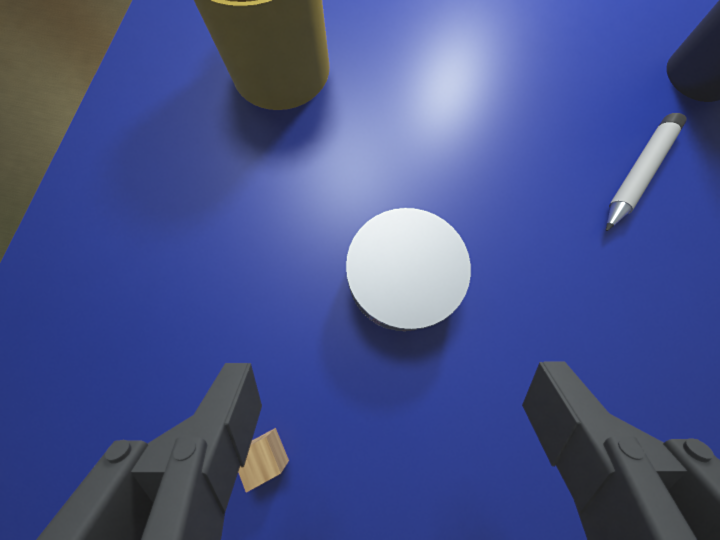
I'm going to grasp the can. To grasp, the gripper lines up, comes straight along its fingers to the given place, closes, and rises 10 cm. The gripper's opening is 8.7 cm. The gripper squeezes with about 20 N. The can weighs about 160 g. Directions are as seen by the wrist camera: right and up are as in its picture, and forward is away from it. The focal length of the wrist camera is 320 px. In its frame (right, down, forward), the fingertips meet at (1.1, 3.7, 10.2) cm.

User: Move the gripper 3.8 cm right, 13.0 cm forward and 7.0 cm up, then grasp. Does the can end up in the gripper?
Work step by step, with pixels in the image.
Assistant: Open fingertips: (366, 223) and (486, 223)
Their height above the table: 2.9 cm
Way in: a finger hits the can at (356, 247).
Answer: No

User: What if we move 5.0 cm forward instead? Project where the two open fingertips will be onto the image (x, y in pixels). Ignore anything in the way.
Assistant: (291, 347) and (473, 346)

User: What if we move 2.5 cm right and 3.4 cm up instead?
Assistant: (334, 279) and (607, 277)
